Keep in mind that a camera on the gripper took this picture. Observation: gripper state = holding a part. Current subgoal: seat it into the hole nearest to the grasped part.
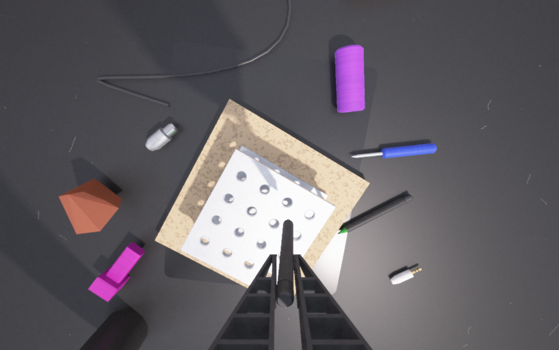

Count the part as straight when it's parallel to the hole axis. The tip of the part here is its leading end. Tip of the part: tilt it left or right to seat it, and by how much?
Left by 3°
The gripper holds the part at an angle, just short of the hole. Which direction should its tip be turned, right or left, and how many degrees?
Left, 3 degrees
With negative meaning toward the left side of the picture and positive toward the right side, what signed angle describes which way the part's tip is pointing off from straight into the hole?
+3°
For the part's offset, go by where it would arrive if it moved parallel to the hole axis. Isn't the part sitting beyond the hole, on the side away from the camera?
Yes
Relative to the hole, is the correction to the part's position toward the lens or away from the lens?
Toward the lens
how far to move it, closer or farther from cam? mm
closer, 5.4 mm
